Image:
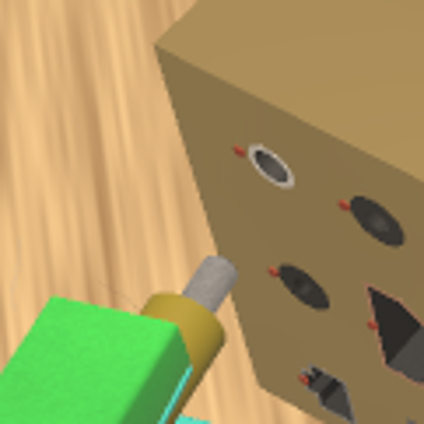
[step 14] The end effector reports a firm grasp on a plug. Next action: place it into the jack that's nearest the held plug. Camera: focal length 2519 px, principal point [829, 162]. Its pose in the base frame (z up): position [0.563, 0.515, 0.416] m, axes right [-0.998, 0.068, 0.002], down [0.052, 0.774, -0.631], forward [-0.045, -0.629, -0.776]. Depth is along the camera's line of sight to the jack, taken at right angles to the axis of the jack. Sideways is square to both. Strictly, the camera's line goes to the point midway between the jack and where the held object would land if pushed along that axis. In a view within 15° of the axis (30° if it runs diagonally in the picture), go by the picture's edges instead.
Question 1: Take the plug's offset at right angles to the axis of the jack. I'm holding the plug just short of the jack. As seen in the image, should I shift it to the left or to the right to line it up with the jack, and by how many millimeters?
To the left, 5 mm

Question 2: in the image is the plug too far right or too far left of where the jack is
too far right

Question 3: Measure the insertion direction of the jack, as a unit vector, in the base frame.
[-0.58, -0.82, 0.00]

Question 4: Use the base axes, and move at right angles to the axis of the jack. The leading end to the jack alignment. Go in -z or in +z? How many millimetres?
0 mm

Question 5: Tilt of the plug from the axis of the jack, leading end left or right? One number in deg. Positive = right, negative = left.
-8.9

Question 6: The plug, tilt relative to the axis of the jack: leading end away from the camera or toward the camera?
Away

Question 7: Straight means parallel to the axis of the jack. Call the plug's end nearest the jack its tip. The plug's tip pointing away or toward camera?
away
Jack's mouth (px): [271, 166]
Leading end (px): [223, 265]
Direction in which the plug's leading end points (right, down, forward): [0.31, -0.70, 0.64]
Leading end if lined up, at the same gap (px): [192, 248]
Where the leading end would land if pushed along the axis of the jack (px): [301, 182]
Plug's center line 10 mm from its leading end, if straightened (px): [177, 313]
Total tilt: 13.3 deg
